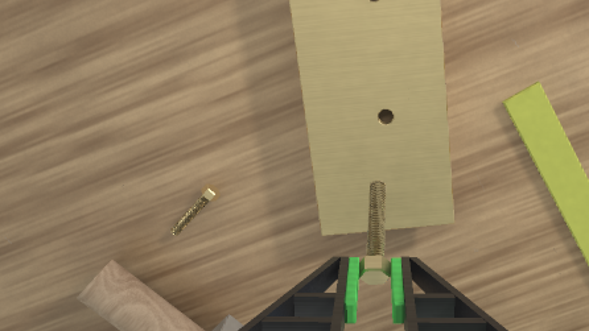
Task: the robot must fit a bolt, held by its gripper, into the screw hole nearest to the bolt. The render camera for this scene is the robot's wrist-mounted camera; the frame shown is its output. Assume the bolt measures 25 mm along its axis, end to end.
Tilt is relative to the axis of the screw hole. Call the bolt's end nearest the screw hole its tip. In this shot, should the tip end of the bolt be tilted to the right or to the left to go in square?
It should be tilted to the left.

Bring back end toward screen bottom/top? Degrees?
Toward screen top, 32°

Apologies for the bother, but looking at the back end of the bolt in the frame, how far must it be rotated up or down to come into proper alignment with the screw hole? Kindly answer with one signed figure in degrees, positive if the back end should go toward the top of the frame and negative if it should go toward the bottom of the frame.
+32°

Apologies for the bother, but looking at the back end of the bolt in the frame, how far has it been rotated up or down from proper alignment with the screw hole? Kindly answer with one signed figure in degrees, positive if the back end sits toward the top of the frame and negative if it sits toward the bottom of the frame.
-32°

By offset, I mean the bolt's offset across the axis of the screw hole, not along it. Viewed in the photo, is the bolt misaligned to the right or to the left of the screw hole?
Left

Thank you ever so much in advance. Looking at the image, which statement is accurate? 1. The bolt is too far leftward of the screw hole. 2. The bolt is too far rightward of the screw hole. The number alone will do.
1
